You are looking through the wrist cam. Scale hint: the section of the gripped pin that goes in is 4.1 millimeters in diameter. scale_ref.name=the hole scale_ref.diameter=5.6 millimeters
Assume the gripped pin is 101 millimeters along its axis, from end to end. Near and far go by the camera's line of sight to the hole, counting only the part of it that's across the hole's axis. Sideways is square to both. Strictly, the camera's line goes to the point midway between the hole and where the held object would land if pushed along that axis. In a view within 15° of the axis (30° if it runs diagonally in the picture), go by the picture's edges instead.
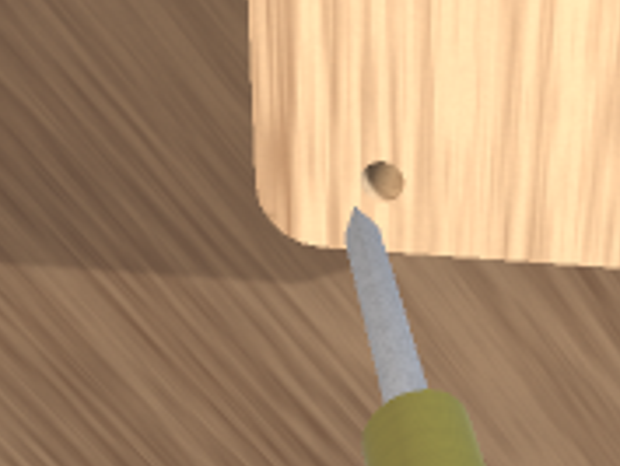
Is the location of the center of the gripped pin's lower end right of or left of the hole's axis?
Left
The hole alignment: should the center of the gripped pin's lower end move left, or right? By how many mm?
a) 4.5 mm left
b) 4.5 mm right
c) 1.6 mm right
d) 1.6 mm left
c
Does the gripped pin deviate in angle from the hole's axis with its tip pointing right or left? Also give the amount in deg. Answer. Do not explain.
Left, 19 deg
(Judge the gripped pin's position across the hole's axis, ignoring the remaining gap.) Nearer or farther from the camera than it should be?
farther
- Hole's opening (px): [382, 181]
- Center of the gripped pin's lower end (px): [355, 209]
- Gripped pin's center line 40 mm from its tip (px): [416, 432]
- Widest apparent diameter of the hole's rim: 45 px
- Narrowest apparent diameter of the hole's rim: 39 px
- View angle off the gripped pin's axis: 31 deg
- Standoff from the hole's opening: 6.2 mm
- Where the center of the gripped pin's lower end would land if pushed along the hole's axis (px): [365, 186]
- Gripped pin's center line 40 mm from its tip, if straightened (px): [257, 429]
